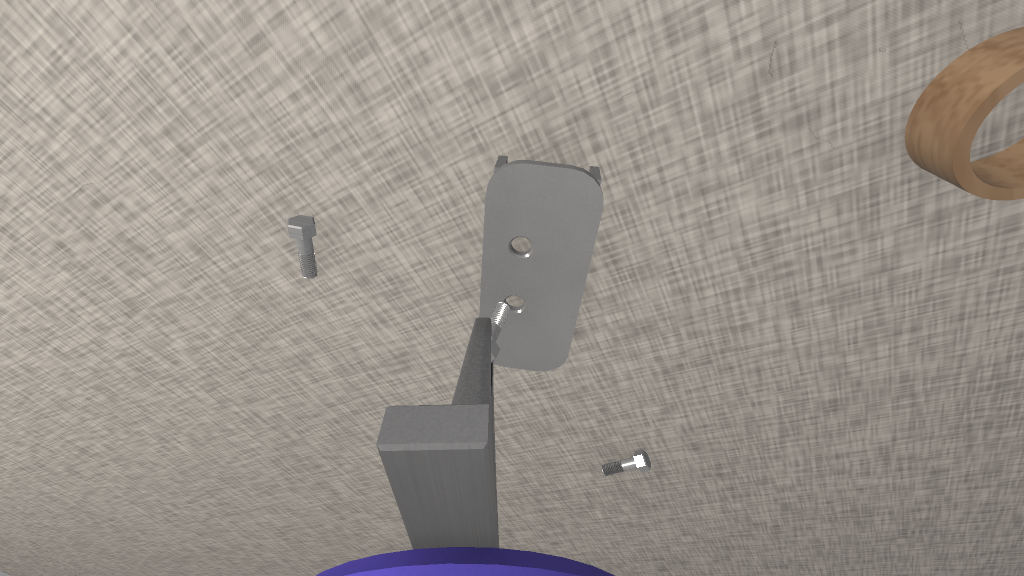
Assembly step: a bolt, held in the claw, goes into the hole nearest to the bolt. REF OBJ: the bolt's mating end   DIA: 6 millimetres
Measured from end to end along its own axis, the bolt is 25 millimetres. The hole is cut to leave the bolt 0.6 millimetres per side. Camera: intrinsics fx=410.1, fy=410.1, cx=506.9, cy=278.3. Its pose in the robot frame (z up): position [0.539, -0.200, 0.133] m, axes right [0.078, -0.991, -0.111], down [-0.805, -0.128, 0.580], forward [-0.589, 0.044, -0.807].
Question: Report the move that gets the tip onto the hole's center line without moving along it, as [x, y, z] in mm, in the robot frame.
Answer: [0.9, -4.0, 0.0]
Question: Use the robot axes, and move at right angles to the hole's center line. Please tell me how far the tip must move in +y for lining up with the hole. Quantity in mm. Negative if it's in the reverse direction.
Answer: -4
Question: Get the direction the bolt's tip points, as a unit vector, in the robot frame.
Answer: [0.03, -0.19, -0.98]
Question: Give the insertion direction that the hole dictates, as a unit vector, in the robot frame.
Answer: [0.00, 0.00, -1.00]
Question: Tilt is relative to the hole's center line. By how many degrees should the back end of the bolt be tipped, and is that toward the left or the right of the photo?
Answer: 11°, toward the right.
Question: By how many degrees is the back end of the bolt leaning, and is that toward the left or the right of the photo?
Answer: 11°, toward the left.
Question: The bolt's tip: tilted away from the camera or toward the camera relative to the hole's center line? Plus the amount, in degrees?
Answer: Toward, 2°
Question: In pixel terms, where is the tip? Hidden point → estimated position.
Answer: [503, 307]
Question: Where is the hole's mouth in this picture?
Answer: [514, 304]
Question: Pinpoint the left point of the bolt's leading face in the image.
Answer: [495, 305]
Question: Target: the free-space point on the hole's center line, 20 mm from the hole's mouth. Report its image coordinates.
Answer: [508, 341]
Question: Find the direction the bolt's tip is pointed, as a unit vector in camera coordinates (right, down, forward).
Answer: [0.30, -0.57, 0.77]
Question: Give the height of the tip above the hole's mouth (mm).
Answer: 2 mm
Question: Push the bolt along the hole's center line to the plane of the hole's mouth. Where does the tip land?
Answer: [503, 304]
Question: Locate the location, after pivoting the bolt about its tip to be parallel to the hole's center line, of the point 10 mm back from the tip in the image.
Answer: [499, 325]
